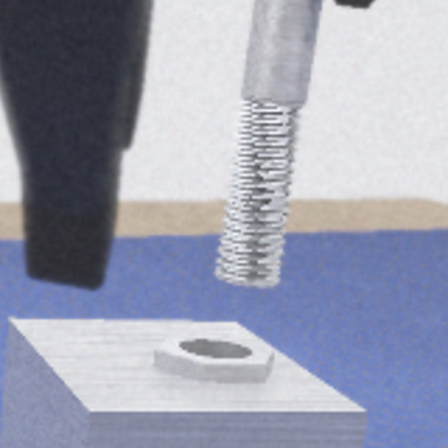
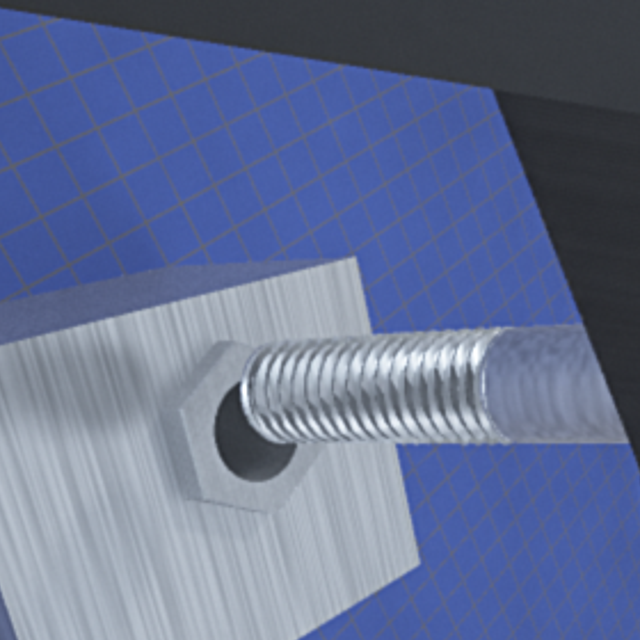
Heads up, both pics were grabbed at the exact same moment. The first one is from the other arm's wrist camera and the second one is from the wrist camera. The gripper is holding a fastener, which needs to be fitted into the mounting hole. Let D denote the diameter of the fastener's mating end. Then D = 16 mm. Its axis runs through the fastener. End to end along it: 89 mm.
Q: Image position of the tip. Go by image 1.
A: [246, 279]

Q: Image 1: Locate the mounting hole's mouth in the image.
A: [215, 348]

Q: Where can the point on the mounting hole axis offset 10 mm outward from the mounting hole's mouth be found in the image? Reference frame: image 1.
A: [219, 307]

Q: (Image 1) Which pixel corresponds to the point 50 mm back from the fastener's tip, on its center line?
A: [277, 72]

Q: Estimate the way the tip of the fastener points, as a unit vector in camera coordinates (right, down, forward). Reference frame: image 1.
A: [-0.11, 0.96, 0.24]

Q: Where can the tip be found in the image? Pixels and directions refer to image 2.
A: [278, 392]

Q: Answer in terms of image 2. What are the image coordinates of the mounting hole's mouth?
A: [258, 429]

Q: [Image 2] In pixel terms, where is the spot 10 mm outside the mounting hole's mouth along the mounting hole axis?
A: [301, 432]

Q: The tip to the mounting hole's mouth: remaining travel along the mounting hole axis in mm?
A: 15.4 mm

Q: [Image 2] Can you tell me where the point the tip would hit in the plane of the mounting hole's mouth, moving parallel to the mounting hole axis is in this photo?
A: [210, 390]

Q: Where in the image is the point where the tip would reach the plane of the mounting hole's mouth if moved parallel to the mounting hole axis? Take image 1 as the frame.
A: [239, 341]

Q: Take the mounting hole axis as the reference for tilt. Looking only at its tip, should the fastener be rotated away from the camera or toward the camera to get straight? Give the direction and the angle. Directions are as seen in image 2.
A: Away from the camera, 2°

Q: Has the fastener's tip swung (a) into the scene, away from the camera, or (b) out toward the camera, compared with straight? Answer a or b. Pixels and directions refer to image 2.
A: b

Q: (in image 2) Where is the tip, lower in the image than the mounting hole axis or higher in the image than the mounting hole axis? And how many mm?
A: higher, 6.1 mm

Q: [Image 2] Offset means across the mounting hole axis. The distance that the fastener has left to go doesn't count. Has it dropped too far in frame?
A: No

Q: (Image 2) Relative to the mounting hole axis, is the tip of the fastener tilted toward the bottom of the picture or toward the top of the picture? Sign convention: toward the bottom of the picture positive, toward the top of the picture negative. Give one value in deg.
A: +2

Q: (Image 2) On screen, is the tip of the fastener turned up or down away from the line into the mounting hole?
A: down

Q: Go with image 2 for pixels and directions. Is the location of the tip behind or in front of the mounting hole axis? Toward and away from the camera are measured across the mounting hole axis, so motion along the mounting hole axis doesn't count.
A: in front

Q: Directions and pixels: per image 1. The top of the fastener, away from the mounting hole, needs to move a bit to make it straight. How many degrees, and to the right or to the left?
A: 2° to the left
